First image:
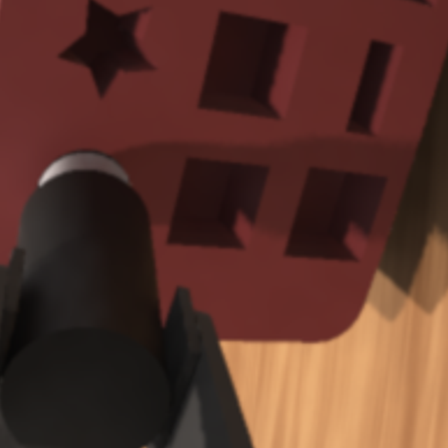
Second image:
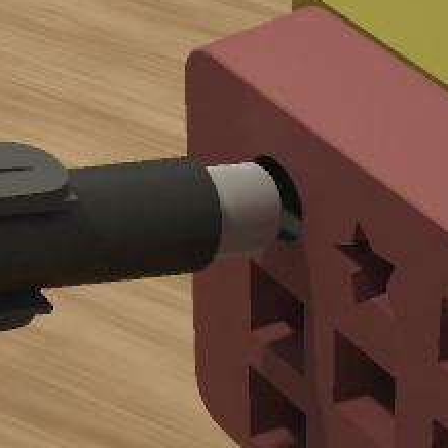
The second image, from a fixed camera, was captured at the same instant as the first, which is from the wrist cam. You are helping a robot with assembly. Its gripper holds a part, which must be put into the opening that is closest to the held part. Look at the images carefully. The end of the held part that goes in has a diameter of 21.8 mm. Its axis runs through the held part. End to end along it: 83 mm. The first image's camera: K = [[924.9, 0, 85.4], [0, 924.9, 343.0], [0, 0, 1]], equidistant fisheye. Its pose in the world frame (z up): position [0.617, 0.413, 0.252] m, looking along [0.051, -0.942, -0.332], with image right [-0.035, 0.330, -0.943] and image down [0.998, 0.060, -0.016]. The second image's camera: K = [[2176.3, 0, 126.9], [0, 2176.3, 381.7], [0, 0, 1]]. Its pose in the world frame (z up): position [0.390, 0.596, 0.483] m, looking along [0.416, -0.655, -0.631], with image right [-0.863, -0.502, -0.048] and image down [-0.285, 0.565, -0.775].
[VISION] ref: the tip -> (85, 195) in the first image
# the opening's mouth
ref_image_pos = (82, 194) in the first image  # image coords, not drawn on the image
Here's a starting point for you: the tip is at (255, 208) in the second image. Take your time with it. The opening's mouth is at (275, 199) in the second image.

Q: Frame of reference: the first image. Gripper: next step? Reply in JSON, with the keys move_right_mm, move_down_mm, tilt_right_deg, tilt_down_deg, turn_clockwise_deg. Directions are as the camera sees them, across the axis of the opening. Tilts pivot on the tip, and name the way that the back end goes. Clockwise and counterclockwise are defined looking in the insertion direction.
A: {"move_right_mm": 1.5, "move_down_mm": 2.9, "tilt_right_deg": 16, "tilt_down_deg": 2, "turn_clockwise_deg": 0}
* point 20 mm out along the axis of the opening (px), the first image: (107, 228)
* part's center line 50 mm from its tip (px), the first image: (84, 297)
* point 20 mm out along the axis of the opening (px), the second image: (207, 227)
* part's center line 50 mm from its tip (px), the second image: (80, 226)
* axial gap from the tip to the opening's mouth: 7.7 mm
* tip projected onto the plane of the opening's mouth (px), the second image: (281, 197)
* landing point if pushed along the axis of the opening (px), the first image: (76, 183)
